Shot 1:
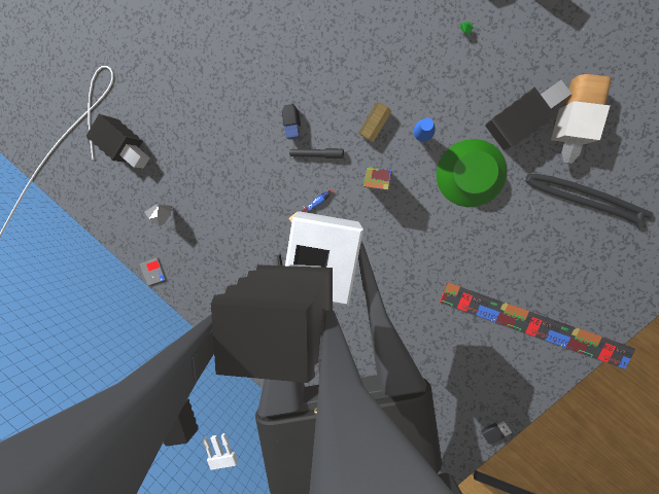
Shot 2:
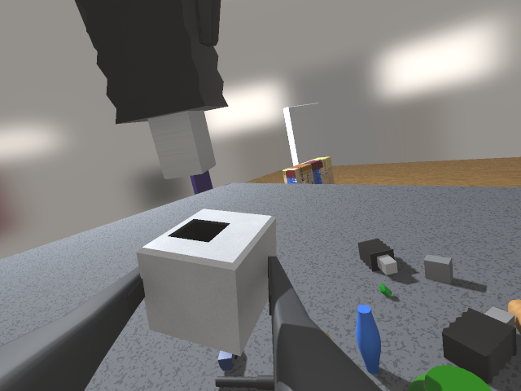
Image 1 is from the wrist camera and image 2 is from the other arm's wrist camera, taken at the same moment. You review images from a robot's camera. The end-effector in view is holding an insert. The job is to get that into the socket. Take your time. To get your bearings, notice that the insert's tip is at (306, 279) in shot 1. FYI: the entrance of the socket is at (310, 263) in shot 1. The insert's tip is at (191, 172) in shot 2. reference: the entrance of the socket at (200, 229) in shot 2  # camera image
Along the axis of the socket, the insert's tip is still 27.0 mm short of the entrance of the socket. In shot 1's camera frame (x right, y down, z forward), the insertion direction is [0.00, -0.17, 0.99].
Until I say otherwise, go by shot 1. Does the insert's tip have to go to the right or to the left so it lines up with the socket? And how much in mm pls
right, 0.5 mm
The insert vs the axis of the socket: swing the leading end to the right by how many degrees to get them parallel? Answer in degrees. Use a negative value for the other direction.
-9
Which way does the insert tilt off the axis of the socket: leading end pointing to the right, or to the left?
right
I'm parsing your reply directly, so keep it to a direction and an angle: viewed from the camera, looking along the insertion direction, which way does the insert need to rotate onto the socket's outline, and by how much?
clockwise 10°
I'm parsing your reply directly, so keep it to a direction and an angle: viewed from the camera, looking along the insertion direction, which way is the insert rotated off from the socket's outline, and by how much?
counterclockwise 10°
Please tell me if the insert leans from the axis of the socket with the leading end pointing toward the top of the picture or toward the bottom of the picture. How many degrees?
up, 1°
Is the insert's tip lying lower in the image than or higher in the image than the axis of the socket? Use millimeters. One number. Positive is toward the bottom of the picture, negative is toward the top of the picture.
2.0
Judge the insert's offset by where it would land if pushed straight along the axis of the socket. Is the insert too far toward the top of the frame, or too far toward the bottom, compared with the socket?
Too far toward the bottom
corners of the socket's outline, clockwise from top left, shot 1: (297, 246), (328, 251), (322, 280), (292, 275)
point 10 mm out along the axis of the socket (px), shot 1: (309, 267)
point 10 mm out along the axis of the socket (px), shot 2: (198, 208)
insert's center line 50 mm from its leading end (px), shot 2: (158, 42)
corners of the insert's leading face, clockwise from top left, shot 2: (166, 179), (183, 170), (215, 165), (202, 174)
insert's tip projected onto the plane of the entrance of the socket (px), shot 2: (197, 231)
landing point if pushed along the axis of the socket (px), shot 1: (309, 266)
